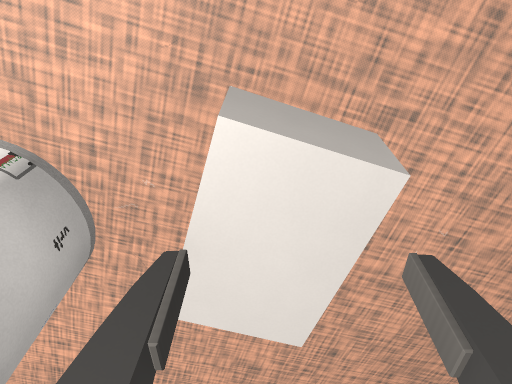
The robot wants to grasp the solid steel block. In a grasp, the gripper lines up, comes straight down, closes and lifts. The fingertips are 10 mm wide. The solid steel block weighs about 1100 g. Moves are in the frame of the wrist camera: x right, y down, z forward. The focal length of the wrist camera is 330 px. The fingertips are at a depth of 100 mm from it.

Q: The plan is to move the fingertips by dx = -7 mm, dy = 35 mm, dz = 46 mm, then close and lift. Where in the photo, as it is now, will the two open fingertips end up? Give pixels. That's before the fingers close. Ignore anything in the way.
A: (195, 319) and (342, 322)

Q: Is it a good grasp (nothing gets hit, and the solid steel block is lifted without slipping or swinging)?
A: No

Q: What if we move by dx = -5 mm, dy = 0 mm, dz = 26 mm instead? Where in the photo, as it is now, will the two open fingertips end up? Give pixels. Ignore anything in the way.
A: (189, 246) and (359, 249)

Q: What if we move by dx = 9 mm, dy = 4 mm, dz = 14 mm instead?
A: (224, 263) and (413, 266)

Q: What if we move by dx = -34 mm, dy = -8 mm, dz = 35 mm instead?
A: (123, 224) and (281, 226)
